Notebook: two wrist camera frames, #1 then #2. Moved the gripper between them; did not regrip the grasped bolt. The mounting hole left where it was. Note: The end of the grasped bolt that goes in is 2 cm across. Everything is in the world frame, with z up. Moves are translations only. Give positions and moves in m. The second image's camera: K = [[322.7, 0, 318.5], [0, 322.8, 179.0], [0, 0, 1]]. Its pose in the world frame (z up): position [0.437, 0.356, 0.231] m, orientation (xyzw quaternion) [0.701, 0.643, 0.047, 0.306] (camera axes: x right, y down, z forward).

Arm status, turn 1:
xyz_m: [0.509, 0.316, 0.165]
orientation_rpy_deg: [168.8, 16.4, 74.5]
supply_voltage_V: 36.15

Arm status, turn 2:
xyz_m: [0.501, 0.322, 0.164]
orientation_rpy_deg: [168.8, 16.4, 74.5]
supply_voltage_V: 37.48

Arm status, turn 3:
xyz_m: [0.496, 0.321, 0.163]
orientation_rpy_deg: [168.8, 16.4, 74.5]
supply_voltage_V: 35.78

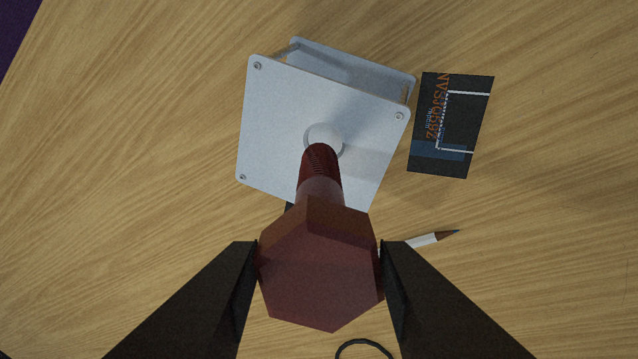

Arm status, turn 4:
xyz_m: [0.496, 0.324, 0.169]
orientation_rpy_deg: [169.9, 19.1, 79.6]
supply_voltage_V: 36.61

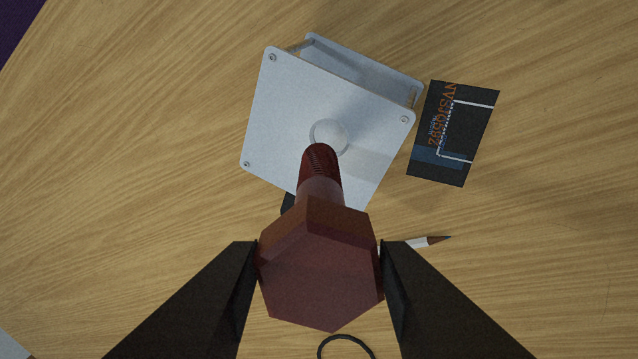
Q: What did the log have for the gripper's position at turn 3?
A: [0.496, 0.321, 0.163]
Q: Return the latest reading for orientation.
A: [169.9, 19.1, 79.6]
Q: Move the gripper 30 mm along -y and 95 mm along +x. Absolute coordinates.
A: [0.591, 0.294, 0.169]
